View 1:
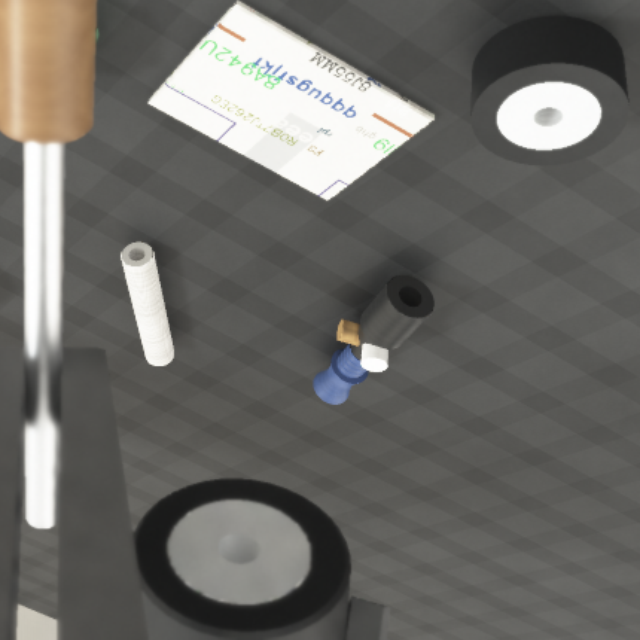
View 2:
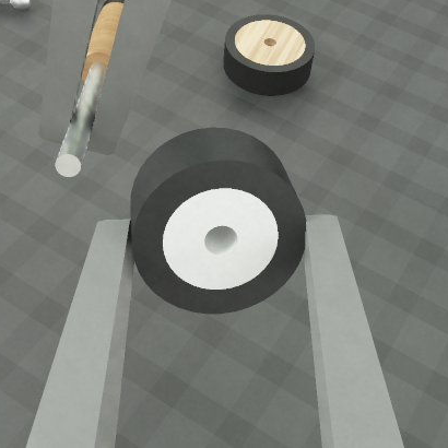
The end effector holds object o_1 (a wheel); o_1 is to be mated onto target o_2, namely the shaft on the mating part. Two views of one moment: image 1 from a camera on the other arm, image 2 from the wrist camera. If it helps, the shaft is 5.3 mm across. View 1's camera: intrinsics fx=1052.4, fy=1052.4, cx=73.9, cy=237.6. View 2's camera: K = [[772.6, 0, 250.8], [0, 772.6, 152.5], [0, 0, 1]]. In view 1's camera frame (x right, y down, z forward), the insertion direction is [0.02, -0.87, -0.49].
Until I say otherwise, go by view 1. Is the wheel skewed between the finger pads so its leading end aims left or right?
left
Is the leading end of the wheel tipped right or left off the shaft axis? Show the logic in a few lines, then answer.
Leading end at [239, 548]
10 mm back along its center line: [238, 594]
If it were straight, that would be at [233, 593]
The difference has a component of 5.0 px right
At about 6.33 px/mm, that's 5.0 / 6.33 = 0.8 mm
Its tail end leans asin(0.8 / 10) = 5° that way, so its leading end points left
So: left
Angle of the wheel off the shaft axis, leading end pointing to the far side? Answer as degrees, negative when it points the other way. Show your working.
Leading end at [239, 548]
10 mm back along its center line: [238, 594]
If it were straight, that would be at [233, 593]
The difference has a component of 0.6 px to the near side
At about 4.89 px/mm, that's 0.6 / 4.89 = 0.1 mm
Its tail end leans asin(0.1 / 10) = 1° that way, so its leading end points to the far side
So: 1
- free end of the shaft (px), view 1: [43, 516]
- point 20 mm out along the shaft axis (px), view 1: [42, 606]
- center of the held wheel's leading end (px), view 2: [211, 200]
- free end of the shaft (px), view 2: [68, 165]
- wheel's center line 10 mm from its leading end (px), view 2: [216, 223]
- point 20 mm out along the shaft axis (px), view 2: [53, 210]
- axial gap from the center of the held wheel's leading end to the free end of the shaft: 4.3 mm
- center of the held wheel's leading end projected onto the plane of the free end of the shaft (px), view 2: [210, 191]
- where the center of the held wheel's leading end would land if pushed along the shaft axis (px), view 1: [241, 528]
